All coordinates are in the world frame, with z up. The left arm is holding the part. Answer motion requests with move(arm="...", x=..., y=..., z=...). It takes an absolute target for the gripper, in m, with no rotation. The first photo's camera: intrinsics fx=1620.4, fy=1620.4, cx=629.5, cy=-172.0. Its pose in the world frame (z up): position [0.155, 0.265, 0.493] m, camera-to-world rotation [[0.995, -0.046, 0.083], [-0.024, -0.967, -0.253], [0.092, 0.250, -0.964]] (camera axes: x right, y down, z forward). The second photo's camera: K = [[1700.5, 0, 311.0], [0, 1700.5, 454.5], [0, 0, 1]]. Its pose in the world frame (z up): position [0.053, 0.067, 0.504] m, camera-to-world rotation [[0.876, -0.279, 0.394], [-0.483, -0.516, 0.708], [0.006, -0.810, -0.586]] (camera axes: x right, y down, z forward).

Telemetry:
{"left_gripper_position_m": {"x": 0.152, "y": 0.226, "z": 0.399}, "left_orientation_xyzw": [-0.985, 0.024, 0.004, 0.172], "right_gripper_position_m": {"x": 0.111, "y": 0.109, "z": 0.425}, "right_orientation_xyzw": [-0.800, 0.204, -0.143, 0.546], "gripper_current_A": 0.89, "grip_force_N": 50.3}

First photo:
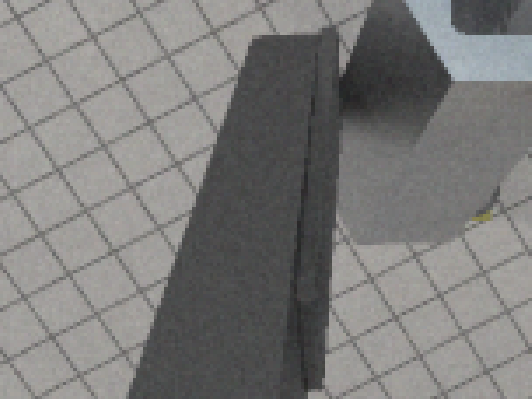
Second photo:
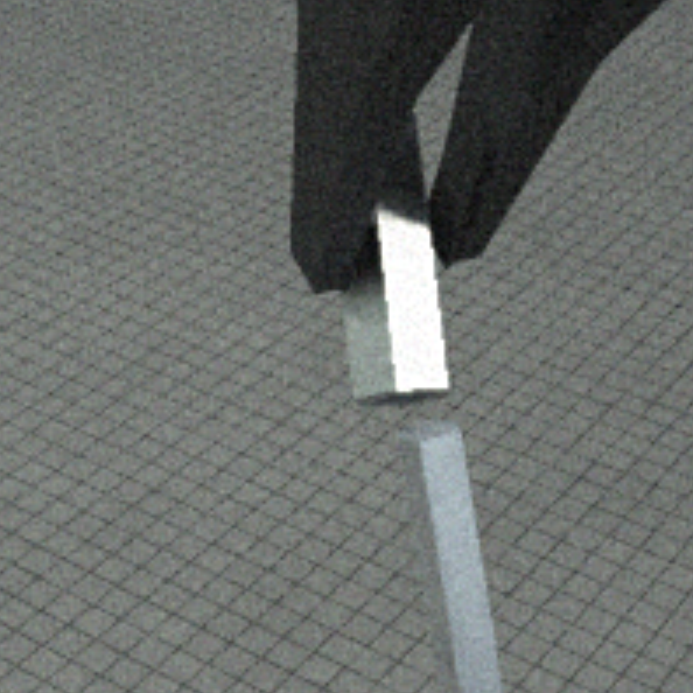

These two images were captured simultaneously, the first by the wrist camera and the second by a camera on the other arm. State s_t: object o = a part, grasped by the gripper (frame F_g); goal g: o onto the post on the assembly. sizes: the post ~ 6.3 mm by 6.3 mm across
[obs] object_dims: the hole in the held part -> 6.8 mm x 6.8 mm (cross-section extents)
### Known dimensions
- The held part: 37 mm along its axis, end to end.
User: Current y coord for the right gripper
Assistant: 0.109 m
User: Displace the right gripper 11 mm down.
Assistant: move(arm="right", x=0.111, y=0.109, z=0.414)
